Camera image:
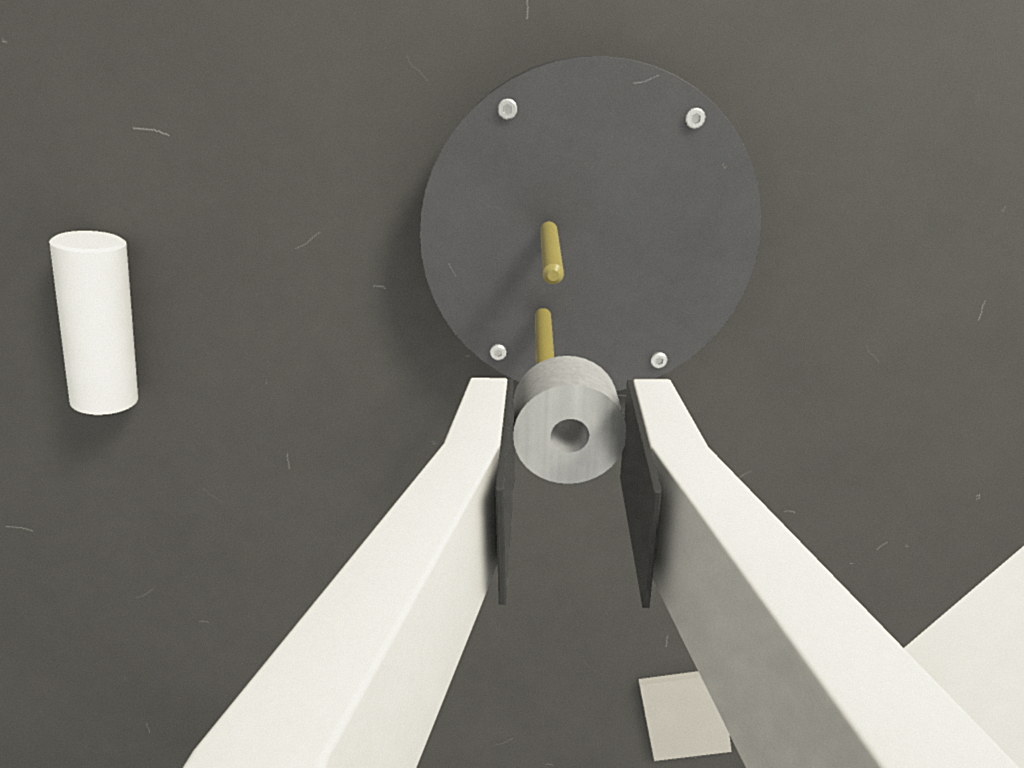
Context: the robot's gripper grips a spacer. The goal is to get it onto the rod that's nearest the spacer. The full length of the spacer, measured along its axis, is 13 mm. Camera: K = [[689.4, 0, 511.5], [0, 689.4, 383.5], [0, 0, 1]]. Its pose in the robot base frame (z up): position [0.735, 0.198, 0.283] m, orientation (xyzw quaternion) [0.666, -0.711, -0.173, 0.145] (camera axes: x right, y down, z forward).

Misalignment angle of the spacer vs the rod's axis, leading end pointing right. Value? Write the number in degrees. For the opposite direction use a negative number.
-1
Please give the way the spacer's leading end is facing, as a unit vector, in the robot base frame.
[-0.01, 0.02, -1.00]
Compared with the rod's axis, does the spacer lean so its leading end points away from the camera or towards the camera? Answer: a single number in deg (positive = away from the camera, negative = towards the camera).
0
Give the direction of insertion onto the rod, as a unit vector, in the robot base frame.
[0.00, 0.00, -1.00]
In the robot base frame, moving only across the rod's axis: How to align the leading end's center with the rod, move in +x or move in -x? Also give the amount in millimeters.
+x, 0.6 mm
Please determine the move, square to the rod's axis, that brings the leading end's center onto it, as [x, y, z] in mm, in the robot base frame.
[0.6, -0.2, 0.0]
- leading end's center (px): (565, 402)
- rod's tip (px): (553, 275)
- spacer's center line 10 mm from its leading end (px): (568, 427)
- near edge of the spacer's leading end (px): (560, 355)
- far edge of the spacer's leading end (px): (569, 447)
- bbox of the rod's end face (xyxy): [547, 270, 559, 281]
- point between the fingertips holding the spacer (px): (568, 430)
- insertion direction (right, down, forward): [0.02, -0.44, 0.90]
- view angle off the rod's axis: 17°
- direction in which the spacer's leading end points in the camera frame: [0.00, -0.43, 0.90]
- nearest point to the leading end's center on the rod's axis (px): (566, 400)
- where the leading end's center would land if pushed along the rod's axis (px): (552, 277)
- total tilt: 1°
